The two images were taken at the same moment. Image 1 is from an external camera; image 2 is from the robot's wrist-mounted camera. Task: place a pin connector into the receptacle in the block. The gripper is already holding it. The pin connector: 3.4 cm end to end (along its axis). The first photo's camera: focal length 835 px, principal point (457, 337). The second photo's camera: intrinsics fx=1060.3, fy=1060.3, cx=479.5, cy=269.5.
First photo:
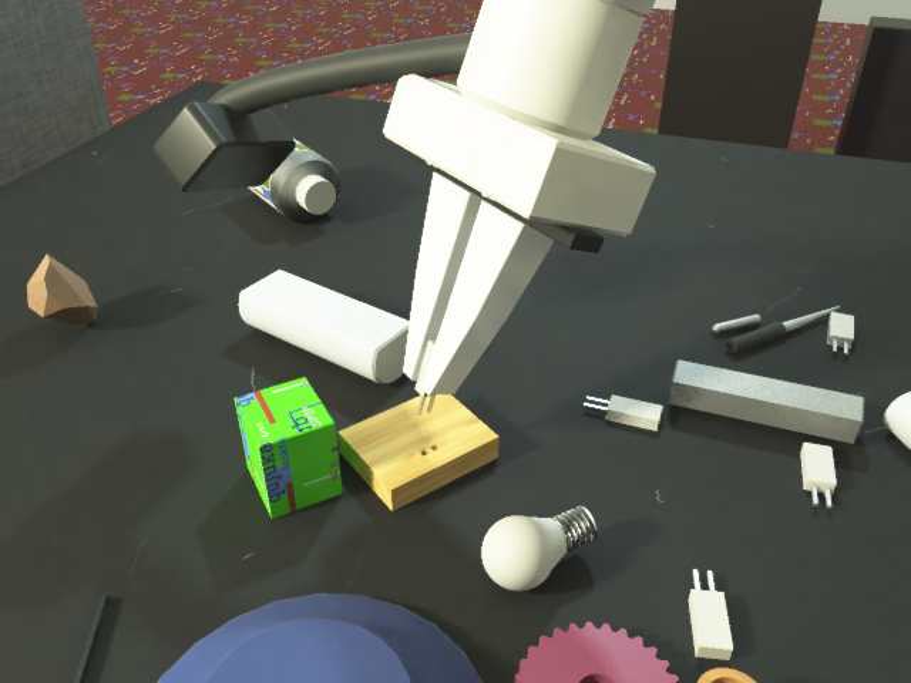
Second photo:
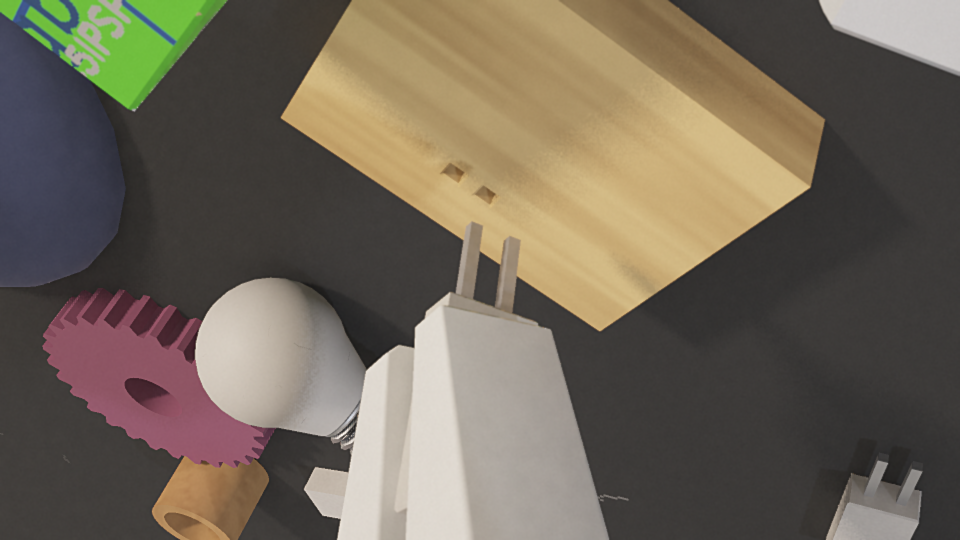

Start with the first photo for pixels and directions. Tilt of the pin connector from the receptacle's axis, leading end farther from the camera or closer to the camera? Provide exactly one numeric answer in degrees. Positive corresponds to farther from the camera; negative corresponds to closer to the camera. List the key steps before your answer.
Leading end at (423, 413)
10 mm back along its center line: (429, 393)
If it were straight, that would be at (422, 394)
The difference has a component of 1.5 px farther from the camera
At about 1.53 px/mm, that's 1.5 / 1.53 = 1.0 mm
Its tail end leans asin(1.0 / 10) = 6° that way, so its leading end points closer to the camera
So: -6
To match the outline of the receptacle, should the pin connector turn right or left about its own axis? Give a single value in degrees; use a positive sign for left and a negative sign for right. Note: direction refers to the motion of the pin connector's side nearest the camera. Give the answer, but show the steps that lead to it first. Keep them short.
Across its leading end, its midline runs from (416, 414) to (429, 412)
Matched to the receptacle, that would run from (417, 414) to (429, 412)
So it's rolled about 0°
So: 0
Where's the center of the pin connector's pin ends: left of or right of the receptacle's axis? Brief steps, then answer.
Leading end at (423, 413), receptacle at (429, 450)
Gap along the axis ≈ 12.0 mm
Pushed straight in, it lands at (424, 435)
Its miss has a component of 5.1 px left
Scale that way ≈ 2.4 px/mm
Offset = 5.1 / 2.4 = 2.1 mm
So: Left
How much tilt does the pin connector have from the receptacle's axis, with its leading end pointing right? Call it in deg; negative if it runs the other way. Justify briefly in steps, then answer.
Leading end at (423, 413)
10 mm back along its center line: (429, 393)
If it were straight, that would be at (422, 394)
The difference has a component of 6.5 px right
At about 2.45 px/mm, that's 6.5 / 2.45 = 2.7 mm
Its tail end leans asin(2.7 / 10) = 16° that way, so its leading end points left
So: -16
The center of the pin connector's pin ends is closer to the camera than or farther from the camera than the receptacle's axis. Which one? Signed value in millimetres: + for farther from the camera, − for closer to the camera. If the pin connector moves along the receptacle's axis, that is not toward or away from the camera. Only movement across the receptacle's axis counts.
9.3
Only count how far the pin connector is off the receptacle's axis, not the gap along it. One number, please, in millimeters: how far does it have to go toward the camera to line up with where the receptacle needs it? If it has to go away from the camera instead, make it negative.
+9.3 mm
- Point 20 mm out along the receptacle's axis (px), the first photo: (428, 412)
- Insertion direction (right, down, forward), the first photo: [0.00, 0.82, 0.57]
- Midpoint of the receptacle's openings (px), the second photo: (470, 185)
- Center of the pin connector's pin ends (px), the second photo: (493, 233)
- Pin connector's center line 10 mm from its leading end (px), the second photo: (483, 308)
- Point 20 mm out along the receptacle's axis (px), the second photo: (413, 299)
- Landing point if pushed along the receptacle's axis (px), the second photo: (524, 165)
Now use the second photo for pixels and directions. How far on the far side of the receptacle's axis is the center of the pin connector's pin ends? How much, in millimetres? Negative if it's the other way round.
-8.0
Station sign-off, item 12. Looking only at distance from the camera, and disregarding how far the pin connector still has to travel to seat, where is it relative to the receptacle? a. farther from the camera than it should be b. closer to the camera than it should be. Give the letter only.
b
